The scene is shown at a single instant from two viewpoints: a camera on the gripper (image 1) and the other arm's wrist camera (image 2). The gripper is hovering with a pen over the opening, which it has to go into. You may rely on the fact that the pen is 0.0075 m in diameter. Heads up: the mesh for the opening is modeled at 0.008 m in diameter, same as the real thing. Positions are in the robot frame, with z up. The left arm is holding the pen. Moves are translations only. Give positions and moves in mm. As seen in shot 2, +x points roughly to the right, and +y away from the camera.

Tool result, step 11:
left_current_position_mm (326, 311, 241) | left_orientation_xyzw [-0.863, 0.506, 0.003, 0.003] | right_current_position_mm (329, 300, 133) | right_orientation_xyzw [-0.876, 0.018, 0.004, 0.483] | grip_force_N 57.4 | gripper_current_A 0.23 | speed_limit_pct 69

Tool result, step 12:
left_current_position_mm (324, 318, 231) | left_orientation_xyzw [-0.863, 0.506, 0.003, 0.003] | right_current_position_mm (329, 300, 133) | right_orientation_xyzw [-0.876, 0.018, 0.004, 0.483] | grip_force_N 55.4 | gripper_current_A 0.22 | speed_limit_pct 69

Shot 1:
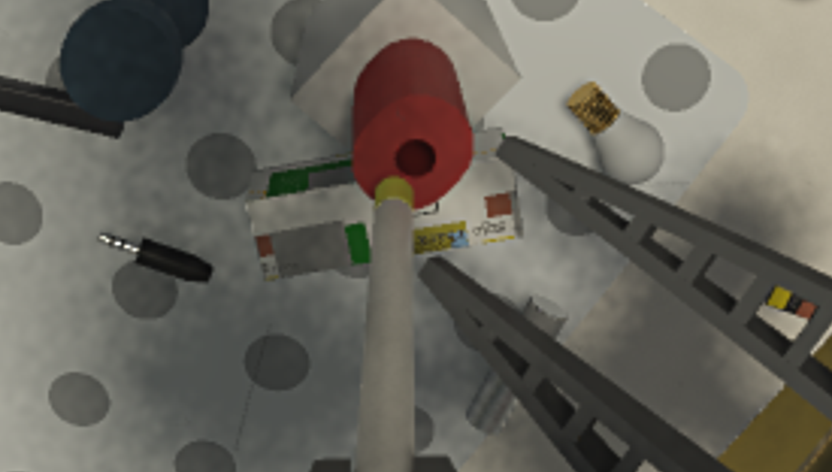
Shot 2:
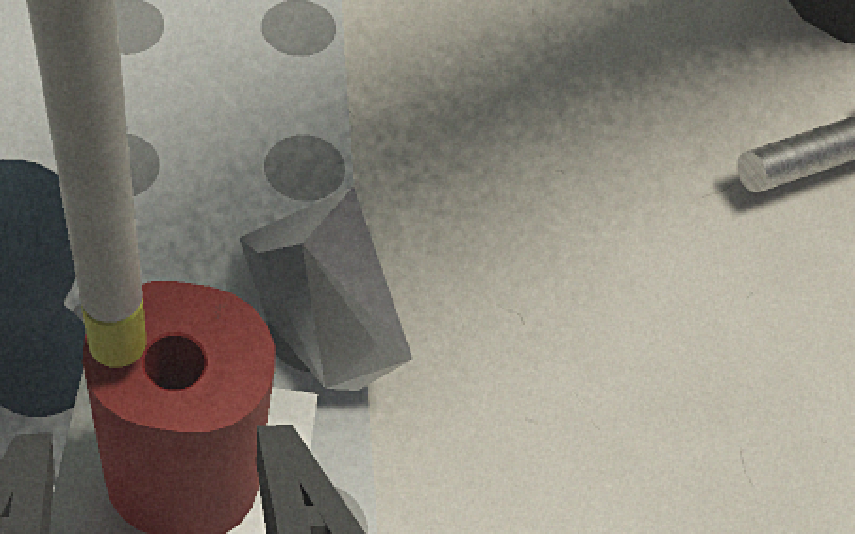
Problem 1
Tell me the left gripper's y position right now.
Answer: 318 mm
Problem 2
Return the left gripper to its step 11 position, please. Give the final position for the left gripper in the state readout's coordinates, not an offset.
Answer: (326, 311, 241)
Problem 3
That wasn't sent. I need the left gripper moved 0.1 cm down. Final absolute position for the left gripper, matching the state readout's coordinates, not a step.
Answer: (324, 318, 230)
